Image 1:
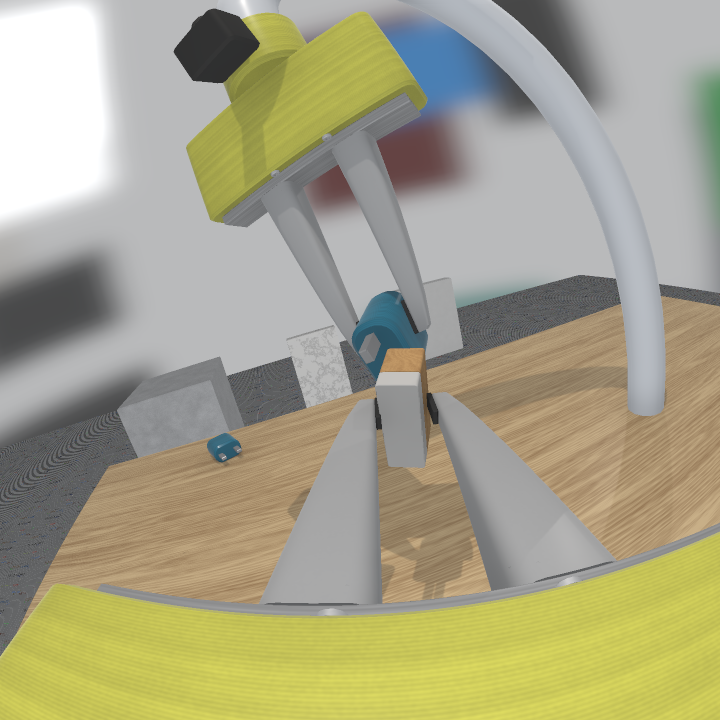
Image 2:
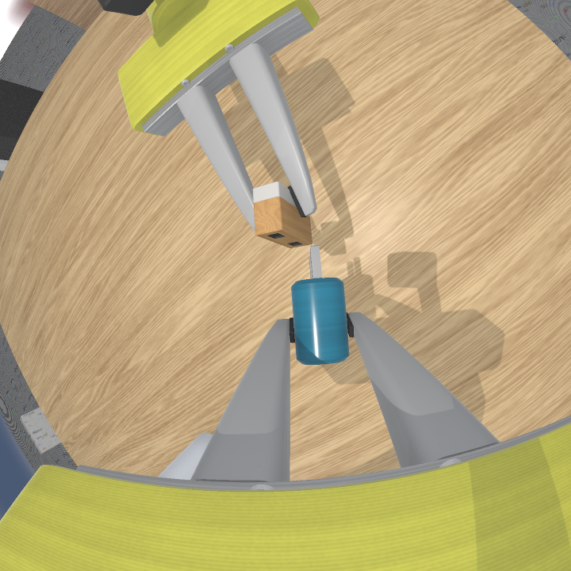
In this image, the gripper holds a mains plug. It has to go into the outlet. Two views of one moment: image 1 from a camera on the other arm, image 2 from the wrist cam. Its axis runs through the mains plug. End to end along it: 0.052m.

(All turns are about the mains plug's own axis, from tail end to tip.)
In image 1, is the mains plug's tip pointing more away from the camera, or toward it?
toward
